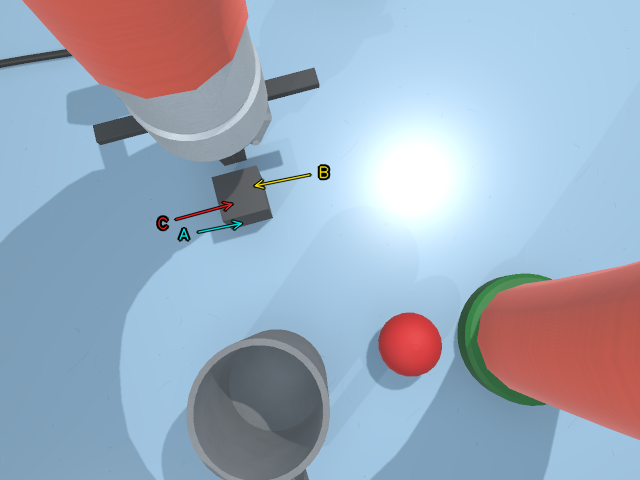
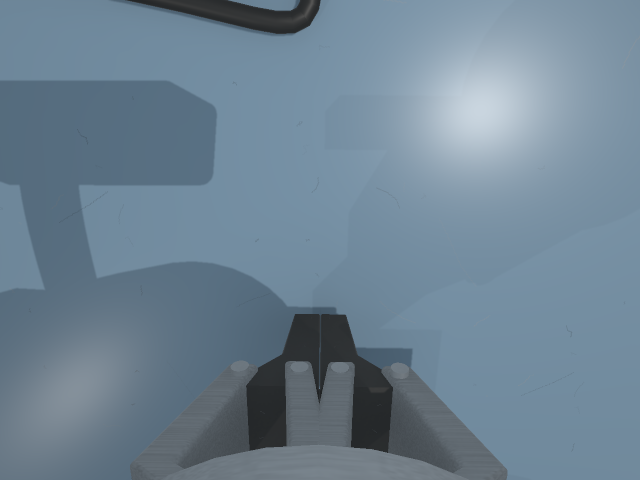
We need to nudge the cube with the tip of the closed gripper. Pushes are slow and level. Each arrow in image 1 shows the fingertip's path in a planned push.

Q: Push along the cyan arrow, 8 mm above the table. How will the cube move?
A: It slides, and turns counterclockwise by about 35° (seen from above).
